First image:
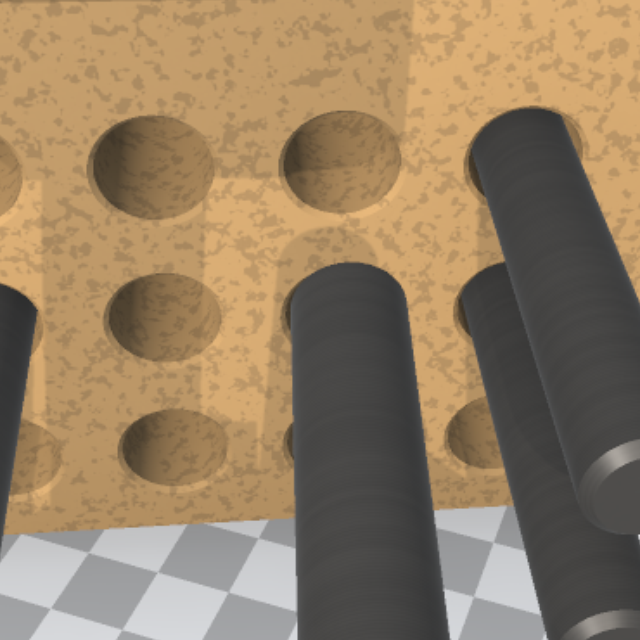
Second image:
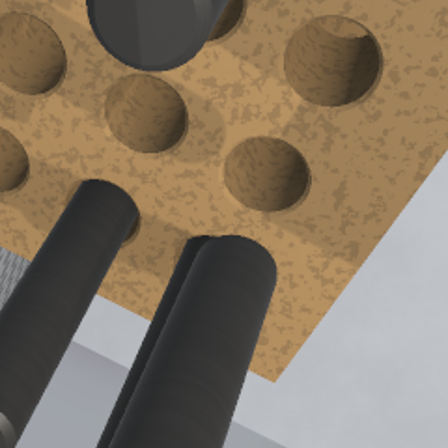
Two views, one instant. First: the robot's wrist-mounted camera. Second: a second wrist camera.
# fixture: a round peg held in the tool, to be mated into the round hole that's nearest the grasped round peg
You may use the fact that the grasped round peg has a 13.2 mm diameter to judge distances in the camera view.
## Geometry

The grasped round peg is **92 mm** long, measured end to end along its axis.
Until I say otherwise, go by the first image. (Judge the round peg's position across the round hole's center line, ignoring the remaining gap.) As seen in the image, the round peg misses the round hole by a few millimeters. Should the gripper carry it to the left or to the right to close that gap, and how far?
To the right, 2 mm

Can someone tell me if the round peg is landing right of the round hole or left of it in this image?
It's landing left of it.

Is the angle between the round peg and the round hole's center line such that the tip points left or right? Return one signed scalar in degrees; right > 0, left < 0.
2

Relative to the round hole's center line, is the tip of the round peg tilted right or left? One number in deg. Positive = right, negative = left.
2

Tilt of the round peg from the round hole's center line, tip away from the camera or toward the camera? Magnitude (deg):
toward, 1 degree

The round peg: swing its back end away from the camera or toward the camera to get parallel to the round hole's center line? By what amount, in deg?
toward, 1 degree

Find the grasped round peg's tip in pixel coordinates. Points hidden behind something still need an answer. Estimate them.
(348, 301)

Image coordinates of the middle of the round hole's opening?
(343, 167)

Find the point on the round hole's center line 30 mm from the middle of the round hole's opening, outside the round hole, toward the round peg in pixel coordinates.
(364, 305)

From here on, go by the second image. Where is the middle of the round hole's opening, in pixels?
(264, 177)

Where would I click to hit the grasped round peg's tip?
(237, 266)

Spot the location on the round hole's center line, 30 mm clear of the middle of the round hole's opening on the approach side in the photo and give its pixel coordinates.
(229, 273)

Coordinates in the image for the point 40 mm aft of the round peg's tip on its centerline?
(171, 435)

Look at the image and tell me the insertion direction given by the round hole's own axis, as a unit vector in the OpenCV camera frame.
[0.31, -0.61, 0.73]

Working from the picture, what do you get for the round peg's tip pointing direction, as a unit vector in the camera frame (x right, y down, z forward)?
[0.32, -0.58, 0.75]

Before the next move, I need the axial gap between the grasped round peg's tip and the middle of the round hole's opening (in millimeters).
30 mm

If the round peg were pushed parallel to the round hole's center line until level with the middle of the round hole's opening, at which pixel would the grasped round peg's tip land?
(271, 171)

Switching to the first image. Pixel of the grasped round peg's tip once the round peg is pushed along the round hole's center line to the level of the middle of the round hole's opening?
(329, 164)
